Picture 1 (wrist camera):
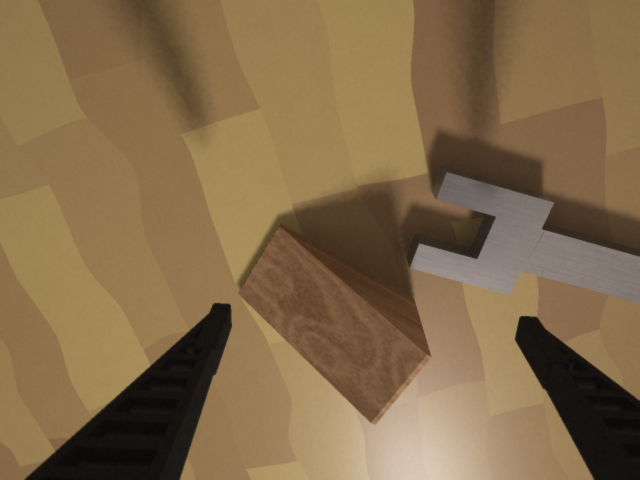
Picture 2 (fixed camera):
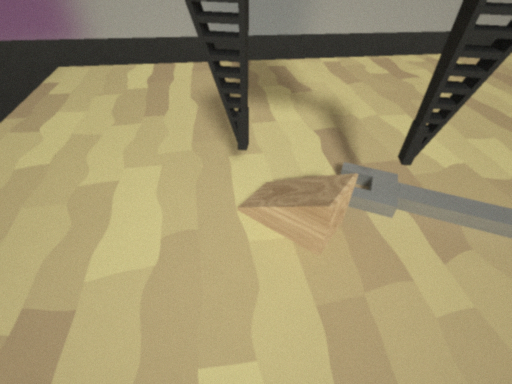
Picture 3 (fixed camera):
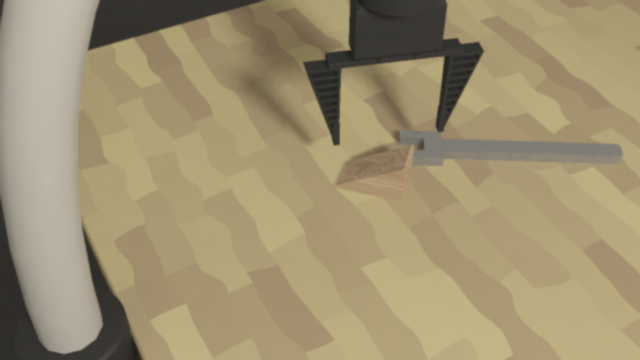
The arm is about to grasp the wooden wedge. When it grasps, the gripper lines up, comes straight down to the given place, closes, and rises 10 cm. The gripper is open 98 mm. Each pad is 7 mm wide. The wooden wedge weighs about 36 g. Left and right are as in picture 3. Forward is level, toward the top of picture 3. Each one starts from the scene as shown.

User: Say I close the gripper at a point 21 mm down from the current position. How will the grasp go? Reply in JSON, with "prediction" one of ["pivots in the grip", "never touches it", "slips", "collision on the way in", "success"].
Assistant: {"prediction": "slips"}

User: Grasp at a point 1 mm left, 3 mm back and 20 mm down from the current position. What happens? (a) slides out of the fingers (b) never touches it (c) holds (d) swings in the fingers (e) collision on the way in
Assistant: a
